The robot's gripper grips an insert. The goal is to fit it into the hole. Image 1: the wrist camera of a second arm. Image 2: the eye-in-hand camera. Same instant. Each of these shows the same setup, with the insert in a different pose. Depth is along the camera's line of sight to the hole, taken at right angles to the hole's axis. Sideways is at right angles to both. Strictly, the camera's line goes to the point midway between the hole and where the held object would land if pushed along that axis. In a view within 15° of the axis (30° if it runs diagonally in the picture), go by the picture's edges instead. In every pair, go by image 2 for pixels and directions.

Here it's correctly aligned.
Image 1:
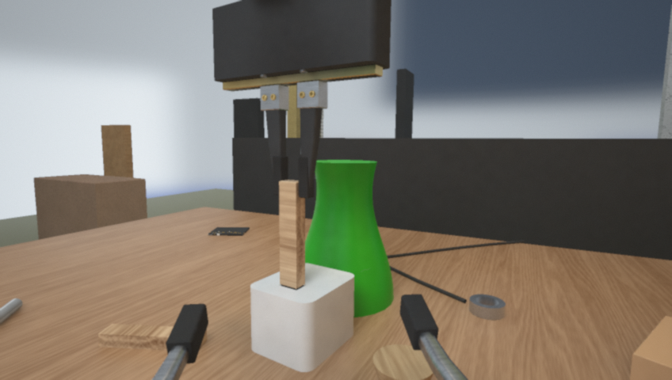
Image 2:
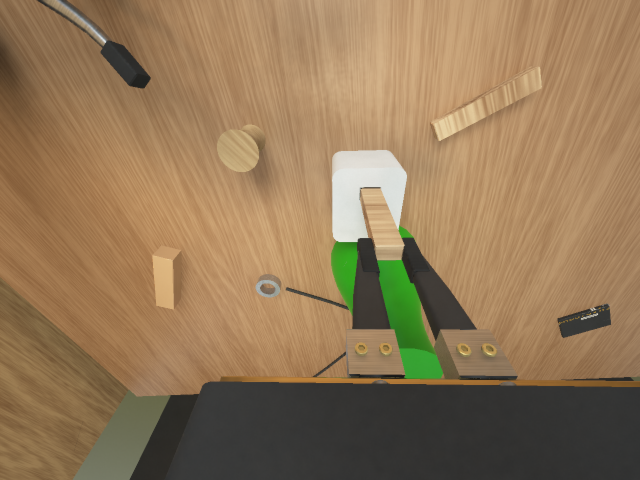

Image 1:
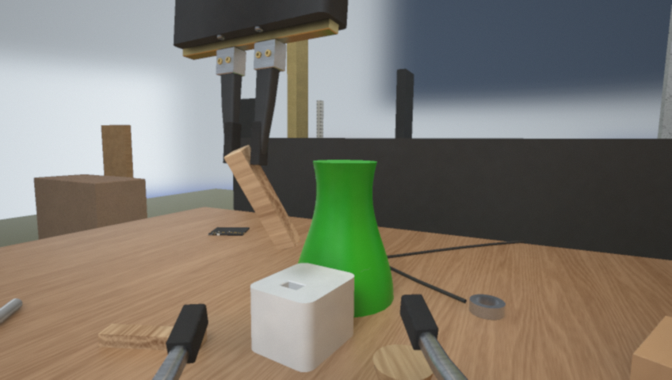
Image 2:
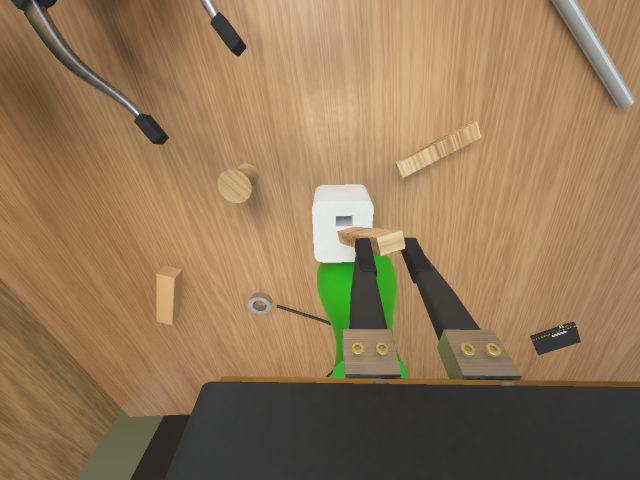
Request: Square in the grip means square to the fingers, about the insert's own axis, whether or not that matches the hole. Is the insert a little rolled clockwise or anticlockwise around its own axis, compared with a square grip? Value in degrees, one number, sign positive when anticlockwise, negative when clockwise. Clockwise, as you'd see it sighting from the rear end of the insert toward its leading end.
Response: 13.4
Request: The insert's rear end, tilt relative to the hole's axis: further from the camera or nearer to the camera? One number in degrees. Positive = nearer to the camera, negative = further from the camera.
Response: 22.3
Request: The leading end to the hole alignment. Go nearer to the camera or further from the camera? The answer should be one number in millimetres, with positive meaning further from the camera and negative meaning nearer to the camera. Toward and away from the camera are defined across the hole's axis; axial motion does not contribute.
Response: 2.1
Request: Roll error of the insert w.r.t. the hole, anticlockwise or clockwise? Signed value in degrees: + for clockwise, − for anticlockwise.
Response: -10.2
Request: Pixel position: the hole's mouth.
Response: (344,221)
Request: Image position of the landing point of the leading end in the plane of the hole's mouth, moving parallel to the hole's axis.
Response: (345,219)

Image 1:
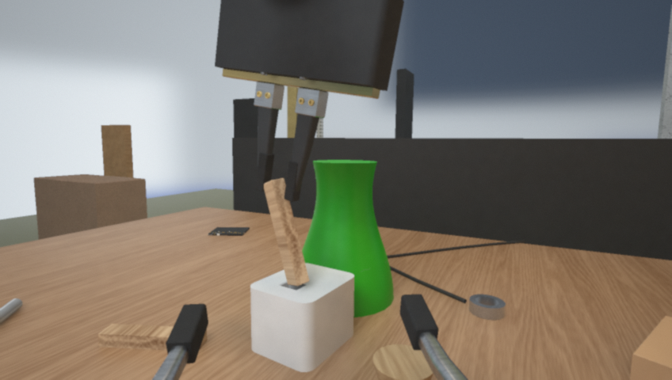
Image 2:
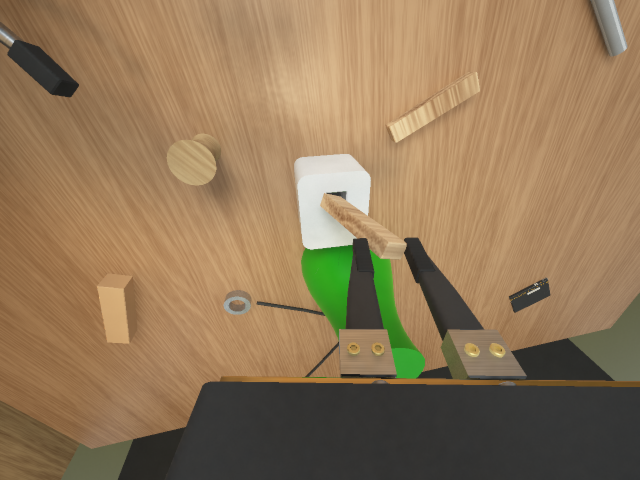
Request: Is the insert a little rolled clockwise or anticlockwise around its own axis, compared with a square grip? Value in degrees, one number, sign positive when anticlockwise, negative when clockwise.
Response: -22.4
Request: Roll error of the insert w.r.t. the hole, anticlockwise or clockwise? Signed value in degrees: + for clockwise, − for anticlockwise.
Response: 22.7
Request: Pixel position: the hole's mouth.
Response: (336,198)
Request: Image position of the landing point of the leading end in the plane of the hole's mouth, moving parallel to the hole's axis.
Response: (329,199)

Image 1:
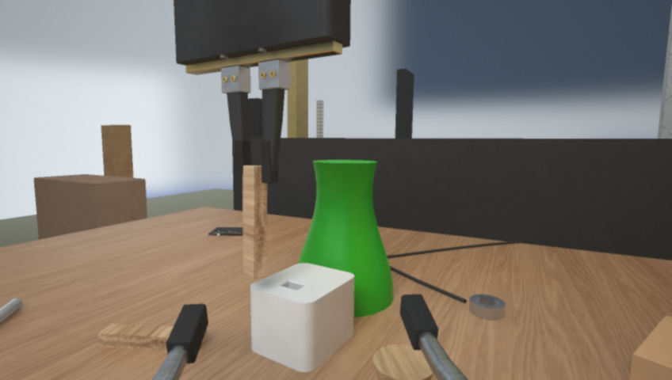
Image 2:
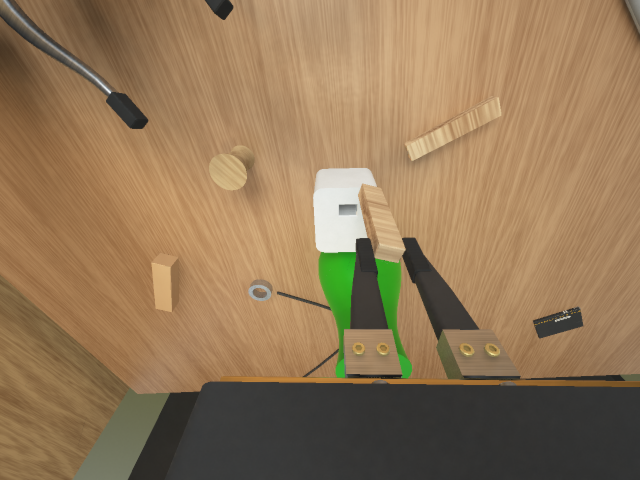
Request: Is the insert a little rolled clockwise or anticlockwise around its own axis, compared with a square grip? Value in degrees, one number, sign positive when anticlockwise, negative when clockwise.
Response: -16.3
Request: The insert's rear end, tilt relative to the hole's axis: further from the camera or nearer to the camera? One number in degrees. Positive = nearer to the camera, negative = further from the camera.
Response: -2.2
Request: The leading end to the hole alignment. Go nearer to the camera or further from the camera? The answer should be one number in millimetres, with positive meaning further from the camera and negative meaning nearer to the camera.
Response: 18.1
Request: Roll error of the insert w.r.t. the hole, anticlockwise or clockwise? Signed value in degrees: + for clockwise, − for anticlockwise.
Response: 16.3
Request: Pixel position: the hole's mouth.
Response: (347,210)
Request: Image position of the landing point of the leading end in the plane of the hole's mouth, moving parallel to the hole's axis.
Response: (367,185)
